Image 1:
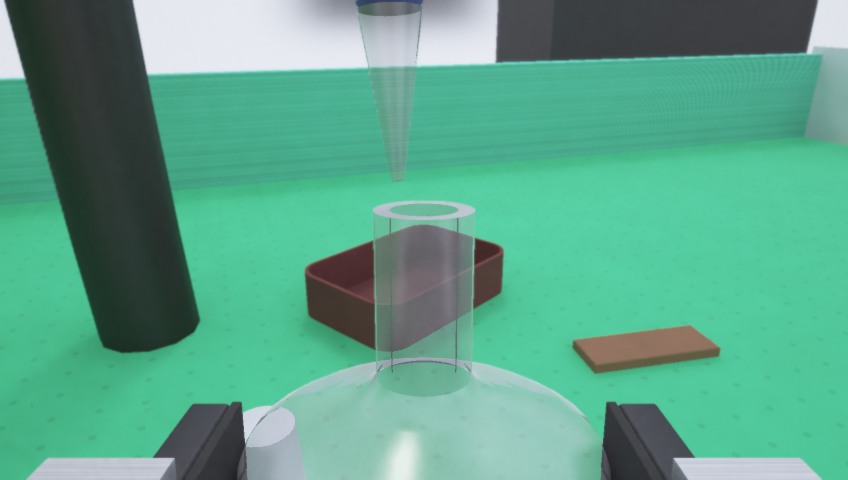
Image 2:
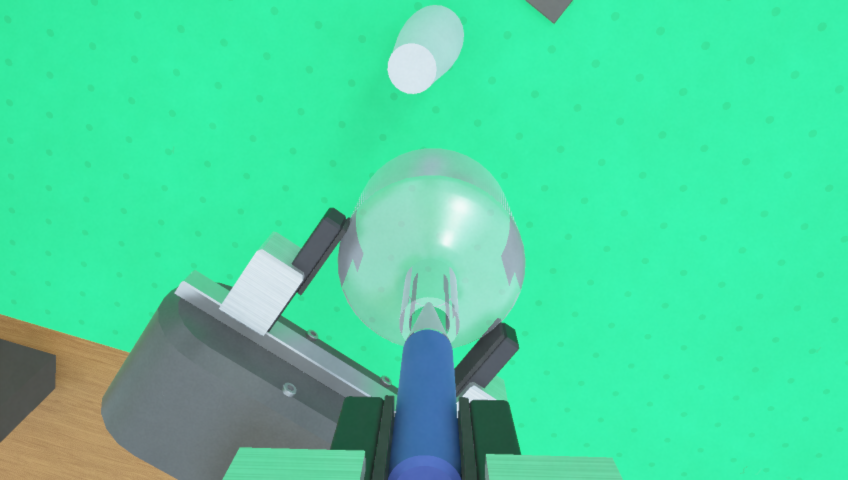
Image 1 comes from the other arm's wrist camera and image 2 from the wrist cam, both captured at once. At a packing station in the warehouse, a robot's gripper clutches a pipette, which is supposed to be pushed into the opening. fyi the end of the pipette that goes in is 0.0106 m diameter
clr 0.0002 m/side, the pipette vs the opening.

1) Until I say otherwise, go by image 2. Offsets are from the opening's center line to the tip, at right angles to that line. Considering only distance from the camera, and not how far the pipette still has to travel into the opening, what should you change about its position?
Move it farther from the camera
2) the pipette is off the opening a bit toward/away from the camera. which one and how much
toward, 7.4 mm
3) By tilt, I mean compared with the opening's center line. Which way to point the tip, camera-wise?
Toward the camera.
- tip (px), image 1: (398, 181)
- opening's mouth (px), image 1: (424, 209)
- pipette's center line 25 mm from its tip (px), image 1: (390, 25)
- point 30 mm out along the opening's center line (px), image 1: (424, 10)
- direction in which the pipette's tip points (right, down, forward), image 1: [0.04, 0.99, 0.16]
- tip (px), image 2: (428, 305)
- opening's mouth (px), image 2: (429, 324)
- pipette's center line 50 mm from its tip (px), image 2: (426, 404)
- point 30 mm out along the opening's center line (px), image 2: (427, 386)
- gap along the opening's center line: 0.38 cm
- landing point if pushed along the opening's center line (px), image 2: (429, 299)
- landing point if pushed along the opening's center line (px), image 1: (398, 203)
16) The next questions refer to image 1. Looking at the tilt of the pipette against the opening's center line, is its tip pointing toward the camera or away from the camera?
toward
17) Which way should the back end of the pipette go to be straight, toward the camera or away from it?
Toward the camera, by 4.1°.
